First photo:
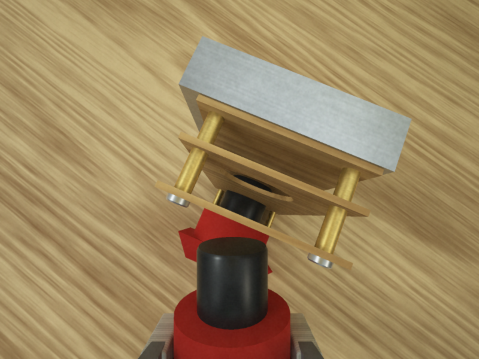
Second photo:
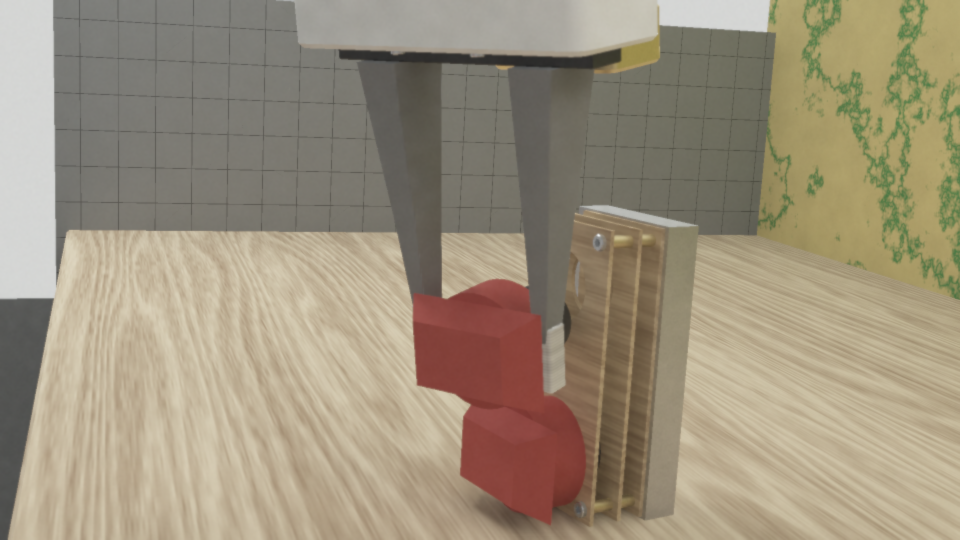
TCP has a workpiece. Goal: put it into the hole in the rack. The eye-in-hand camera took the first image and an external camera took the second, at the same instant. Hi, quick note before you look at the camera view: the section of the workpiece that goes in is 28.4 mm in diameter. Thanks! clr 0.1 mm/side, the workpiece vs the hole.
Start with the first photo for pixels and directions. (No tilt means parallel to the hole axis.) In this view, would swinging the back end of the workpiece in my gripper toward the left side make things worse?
No
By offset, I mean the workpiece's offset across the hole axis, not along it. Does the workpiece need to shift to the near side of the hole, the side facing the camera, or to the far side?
near
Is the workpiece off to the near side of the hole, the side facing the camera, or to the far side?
far
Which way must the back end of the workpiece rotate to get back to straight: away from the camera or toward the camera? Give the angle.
Toward the camera, 10°
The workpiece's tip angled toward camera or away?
toward
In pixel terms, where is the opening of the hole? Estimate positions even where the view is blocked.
(241,221)
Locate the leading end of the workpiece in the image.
(232,244)
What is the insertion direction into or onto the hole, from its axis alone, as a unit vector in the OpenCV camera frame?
[0.39, -0.91, 0.14]
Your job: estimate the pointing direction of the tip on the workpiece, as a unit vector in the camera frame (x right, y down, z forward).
[0.00, -1.00, 0.00]
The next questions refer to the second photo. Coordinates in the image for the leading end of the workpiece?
(542,317)
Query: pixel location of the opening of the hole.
(564,284)
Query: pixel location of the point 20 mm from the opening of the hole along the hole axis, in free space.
(523,287)
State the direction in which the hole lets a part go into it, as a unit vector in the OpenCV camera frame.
[0.85, -0.05, 0.53]
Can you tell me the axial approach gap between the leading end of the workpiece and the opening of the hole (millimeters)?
10.3
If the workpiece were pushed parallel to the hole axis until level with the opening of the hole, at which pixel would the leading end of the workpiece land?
(563,315)
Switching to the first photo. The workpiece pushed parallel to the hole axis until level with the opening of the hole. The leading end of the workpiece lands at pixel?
(242,221)
